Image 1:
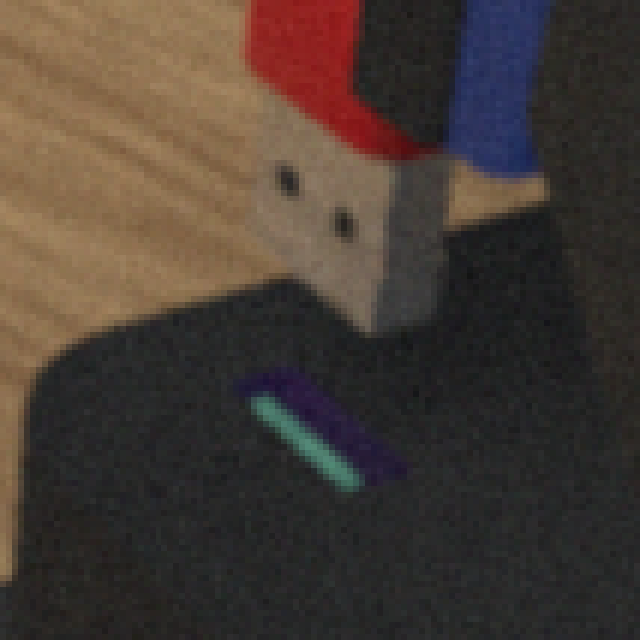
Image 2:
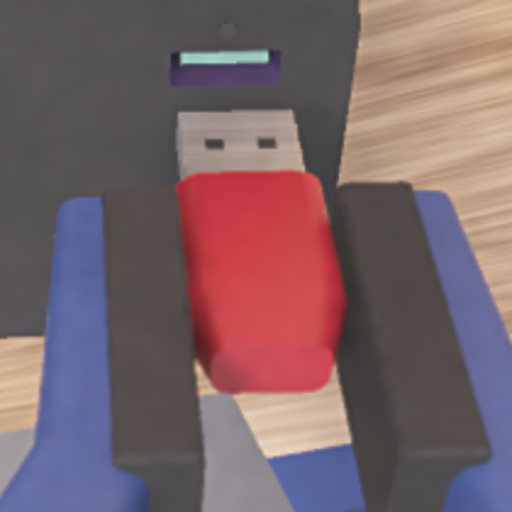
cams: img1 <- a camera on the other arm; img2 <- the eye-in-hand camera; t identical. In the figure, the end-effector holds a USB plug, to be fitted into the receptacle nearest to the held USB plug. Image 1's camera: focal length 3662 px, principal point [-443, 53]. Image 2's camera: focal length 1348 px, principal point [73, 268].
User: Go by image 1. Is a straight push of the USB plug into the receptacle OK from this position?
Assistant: Yes. It's lined up and straight, so slide it straight in.
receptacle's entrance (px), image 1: [319, 427]
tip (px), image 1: [338, 276]
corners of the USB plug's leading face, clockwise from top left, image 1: [244, 235], [308, 217], [435, 319], [369, 339]
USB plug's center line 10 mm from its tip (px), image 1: [357, 128]
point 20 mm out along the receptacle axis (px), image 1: [355, 138]
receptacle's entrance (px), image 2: [224, 68]
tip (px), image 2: [234, 127]
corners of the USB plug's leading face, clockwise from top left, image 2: [177, 111], [293, 108], [289, 142], [176, 145]
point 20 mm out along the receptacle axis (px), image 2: [243, 184]
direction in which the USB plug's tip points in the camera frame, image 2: [-0.01, -0.69, 0.73]
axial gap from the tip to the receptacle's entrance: 10.6 mm
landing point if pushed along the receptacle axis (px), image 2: [224, 68]
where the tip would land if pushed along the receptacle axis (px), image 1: [319, 427]
